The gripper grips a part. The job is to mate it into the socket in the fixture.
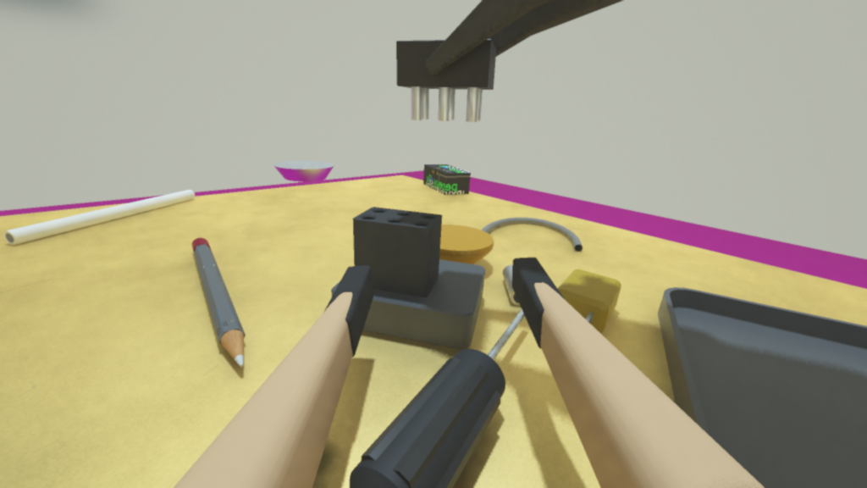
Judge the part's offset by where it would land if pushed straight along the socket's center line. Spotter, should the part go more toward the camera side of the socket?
Yes

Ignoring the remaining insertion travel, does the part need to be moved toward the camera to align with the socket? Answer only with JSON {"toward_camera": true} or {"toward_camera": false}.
{"toward_camera": true}

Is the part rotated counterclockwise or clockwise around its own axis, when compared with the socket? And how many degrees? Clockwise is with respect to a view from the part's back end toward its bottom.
0.0 degrees

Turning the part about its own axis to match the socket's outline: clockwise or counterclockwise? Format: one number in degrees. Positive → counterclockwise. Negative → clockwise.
0.0

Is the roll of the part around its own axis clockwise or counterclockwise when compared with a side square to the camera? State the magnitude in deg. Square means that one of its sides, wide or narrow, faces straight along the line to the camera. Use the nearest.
Clockwise, 11.9 degrees

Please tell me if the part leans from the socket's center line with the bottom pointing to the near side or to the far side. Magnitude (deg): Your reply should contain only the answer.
Far side, 1.1 degrees
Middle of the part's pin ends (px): x=446, y=120
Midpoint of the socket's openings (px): x=399, y=216
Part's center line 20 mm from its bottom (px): x=448, y=70
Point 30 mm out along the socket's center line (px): x=400, y=147
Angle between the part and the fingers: 54.0 degrees
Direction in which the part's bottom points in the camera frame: [-0.02, 0.93, 0.37]
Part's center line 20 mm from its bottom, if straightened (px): x=449, y=70
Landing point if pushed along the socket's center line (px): x=440, y=211
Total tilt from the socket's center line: 2.2 degrees
